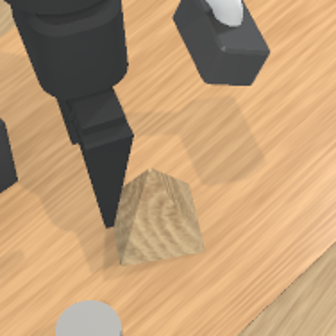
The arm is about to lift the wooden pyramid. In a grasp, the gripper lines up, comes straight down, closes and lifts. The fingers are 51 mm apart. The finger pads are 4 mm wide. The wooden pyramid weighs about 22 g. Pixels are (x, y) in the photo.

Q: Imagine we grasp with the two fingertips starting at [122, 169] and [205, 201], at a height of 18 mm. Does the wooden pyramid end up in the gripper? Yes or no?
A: No
